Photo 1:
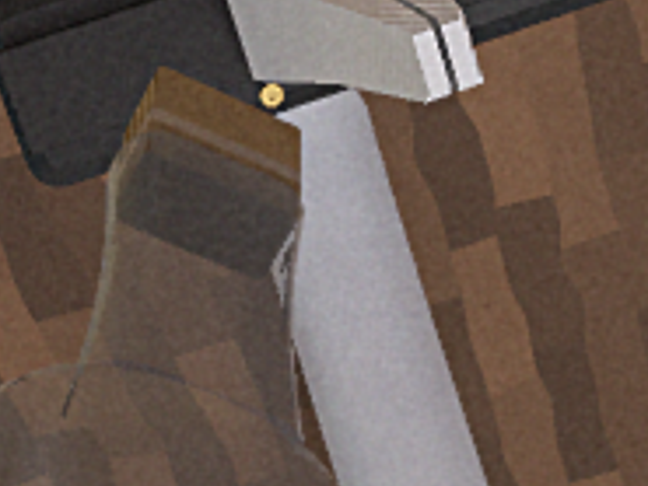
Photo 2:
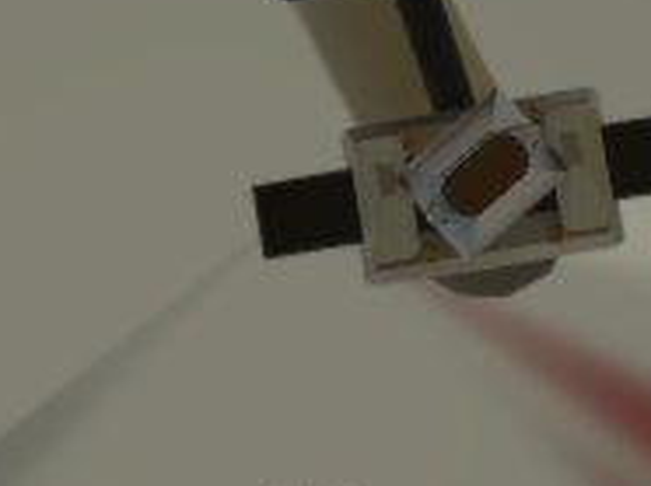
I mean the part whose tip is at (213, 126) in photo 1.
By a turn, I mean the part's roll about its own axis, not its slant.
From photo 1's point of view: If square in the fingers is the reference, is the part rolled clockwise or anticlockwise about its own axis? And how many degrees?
31.5° clockwise
